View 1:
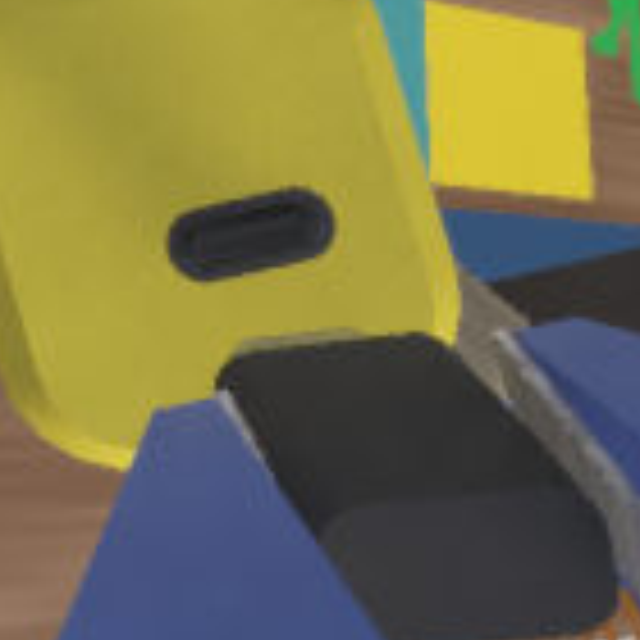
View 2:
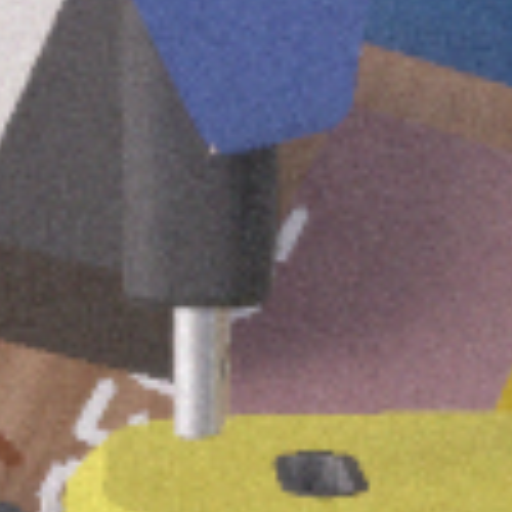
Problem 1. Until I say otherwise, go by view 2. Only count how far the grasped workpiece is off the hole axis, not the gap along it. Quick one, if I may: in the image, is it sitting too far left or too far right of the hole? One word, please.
left
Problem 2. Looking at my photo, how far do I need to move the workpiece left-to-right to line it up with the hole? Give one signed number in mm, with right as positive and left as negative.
+6.4 mm
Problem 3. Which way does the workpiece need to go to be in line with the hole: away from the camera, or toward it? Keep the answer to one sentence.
It needs to go away from the camera.
